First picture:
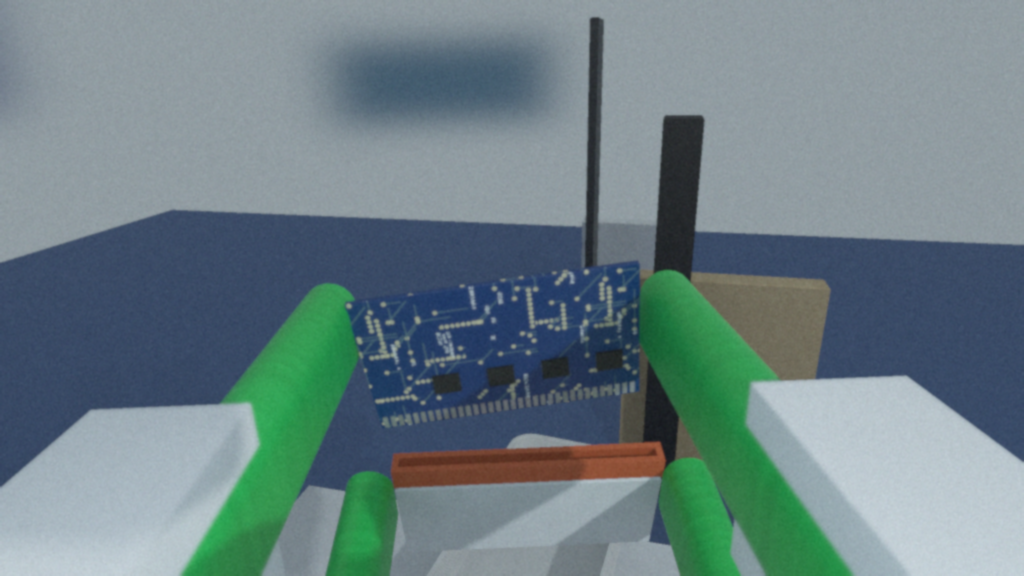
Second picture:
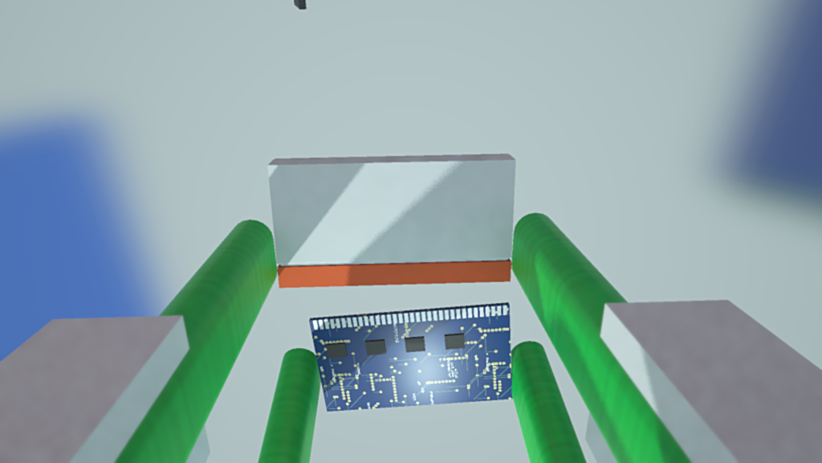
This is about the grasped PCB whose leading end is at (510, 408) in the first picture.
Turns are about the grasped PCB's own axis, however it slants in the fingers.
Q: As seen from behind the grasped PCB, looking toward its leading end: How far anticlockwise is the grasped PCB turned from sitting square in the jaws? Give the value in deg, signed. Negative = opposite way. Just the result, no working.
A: +3

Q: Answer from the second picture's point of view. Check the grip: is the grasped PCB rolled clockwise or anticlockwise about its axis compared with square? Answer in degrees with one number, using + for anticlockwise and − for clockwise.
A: -3

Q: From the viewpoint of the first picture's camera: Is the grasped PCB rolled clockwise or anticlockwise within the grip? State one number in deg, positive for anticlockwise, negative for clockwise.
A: +3
